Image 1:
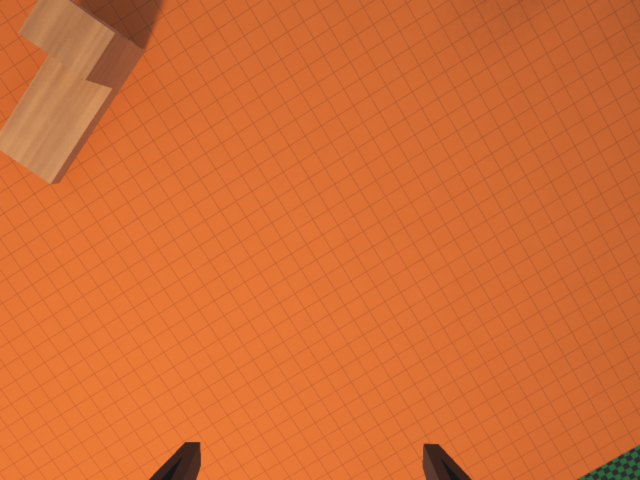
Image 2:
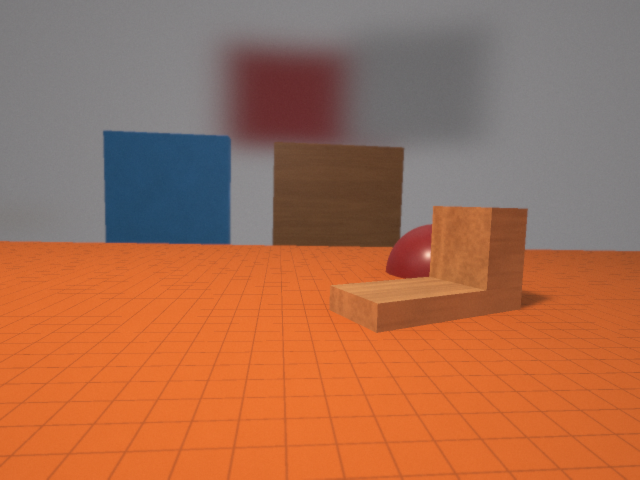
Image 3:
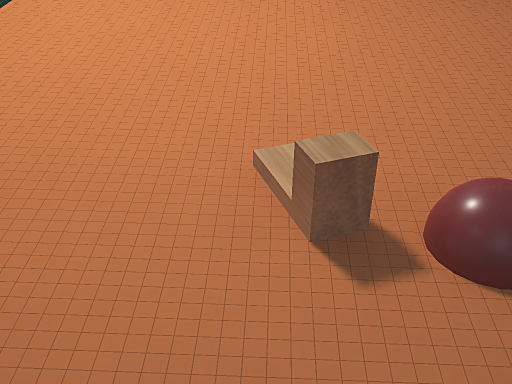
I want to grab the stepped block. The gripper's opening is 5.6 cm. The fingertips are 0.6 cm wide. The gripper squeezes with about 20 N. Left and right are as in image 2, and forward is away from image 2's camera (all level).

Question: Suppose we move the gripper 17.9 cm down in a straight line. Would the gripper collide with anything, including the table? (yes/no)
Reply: no
